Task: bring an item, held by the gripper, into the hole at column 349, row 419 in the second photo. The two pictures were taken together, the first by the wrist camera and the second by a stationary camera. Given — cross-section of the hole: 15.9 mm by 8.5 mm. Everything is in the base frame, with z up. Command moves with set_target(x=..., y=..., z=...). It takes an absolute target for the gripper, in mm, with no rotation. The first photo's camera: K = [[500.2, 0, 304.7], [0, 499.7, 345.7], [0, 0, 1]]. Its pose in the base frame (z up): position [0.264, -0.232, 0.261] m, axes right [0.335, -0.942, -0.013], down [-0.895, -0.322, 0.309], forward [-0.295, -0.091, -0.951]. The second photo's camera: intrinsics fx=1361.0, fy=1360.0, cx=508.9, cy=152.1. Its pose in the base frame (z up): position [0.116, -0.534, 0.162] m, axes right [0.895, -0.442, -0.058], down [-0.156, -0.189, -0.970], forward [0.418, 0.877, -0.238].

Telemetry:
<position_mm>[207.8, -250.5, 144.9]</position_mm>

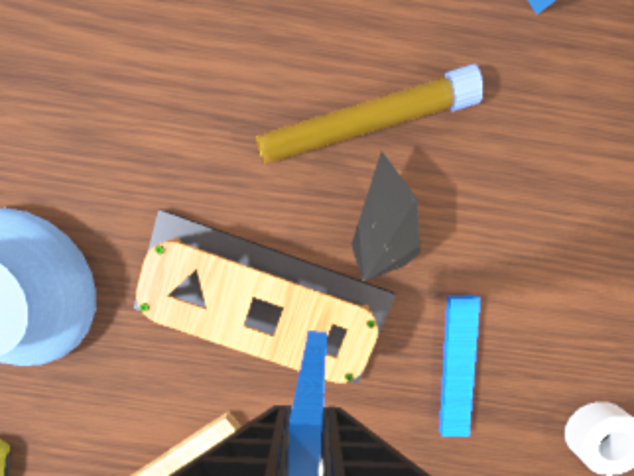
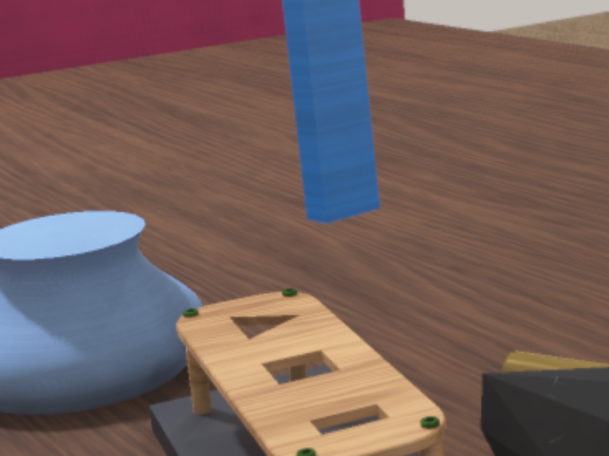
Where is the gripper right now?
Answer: [207.8, -250.5, 144.9]
